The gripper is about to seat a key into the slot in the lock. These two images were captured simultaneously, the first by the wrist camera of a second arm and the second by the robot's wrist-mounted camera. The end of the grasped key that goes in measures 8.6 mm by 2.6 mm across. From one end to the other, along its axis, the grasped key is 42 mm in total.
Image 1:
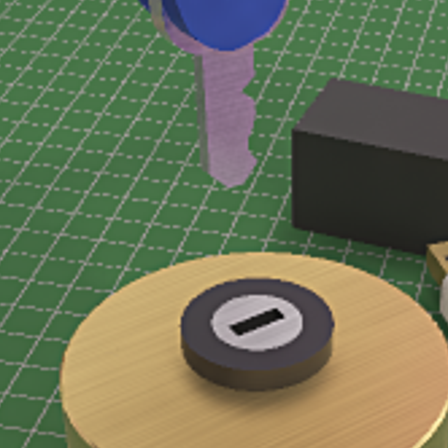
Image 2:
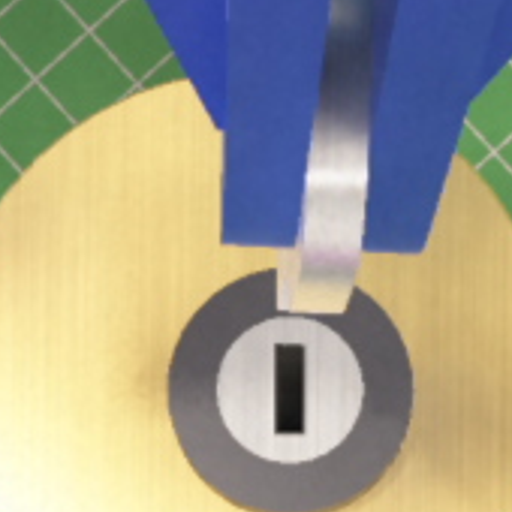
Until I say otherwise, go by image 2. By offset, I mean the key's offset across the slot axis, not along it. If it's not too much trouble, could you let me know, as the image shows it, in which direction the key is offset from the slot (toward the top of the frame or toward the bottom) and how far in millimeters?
Toward the top of the frame, 3.6 mm

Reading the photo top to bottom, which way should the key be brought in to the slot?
Toward the bottom

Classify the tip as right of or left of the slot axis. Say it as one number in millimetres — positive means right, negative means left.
0.9

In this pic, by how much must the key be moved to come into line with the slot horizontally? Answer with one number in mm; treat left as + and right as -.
+0.9 mm

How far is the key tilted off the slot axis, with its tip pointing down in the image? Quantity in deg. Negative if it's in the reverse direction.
-2

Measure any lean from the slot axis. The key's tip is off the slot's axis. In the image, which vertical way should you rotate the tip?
Down
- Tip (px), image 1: (231, 182)
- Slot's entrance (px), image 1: (257, 322)
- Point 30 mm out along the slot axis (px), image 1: (254, 162)
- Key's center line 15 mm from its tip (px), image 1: (226, 88)
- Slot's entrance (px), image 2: (289, 389)
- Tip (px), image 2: (292, 271)
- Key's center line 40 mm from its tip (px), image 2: (337, 97)
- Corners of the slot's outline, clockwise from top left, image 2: (274, 344), (306, 344), (305, 435), (273, 435)
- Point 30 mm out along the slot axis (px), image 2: (281, 305)
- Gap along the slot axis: 27.3 mm
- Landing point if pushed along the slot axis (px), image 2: (298, 353)
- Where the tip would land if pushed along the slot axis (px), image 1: (235, 327)
